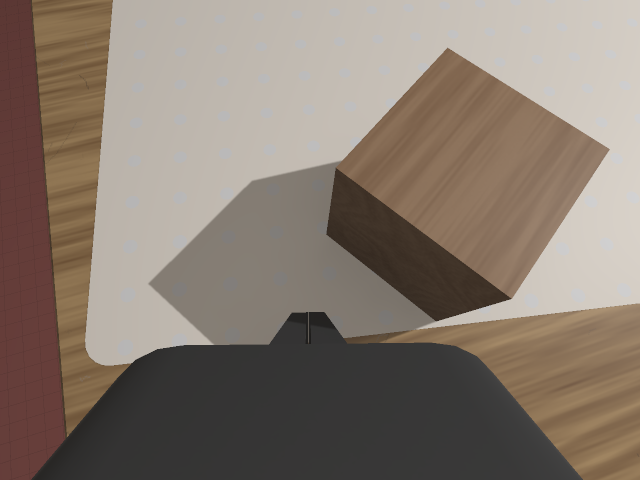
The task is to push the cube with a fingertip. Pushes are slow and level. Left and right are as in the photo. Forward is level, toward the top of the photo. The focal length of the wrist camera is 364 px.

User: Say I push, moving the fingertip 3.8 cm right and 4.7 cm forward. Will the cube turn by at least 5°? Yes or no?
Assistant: Yes

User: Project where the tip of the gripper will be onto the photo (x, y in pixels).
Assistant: (394, 216)

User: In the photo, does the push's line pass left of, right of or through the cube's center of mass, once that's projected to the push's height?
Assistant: Left of it
